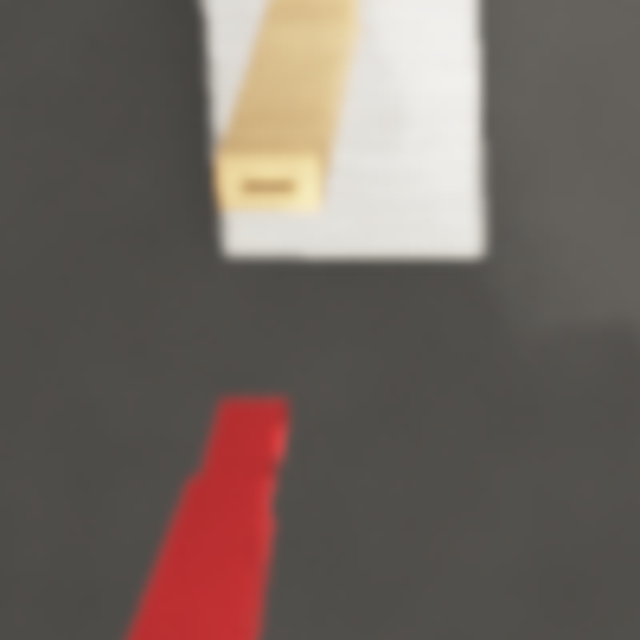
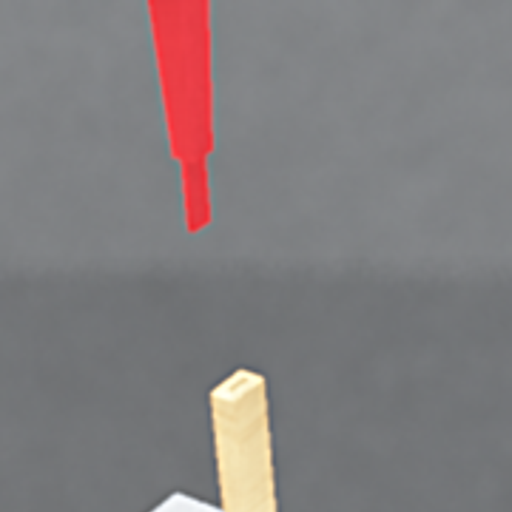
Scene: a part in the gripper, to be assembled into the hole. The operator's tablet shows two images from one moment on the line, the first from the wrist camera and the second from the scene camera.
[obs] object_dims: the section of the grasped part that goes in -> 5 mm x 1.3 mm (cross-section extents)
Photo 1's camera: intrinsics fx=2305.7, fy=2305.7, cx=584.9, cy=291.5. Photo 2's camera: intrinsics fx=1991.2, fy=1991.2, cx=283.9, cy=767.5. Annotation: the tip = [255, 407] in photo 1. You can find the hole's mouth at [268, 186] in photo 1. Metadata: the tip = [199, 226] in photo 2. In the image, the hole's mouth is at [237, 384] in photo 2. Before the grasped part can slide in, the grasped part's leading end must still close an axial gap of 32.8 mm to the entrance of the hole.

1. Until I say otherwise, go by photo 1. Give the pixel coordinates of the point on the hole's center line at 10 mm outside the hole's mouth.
[254, 238]
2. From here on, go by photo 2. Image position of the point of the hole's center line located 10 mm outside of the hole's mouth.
[232, 337]
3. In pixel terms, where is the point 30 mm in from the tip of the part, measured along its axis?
[184, 60]
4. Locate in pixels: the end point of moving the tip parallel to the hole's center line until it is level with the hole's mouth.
[216, 387]
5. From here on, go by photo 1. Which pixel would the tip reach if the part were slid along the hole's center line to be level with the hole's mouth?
[300, 214]
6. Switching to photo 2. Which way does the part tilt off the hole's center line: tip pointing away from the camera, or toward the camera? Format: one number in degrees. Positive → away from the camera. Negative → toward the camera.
1
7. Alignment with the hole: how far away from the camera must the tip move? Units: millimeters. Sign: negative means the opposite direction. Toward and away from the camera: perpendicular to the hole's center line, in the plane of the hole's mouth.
0.3
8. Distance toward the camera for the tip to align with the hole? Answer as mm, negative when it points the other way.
-0.3
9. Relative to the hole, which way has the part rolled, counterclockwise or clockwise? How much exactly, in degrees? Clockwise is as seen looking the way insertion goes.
Hard to tell from this view: probably between 4° clockwise and 26° counterclockwise. I'd look again from closer, or from another side.
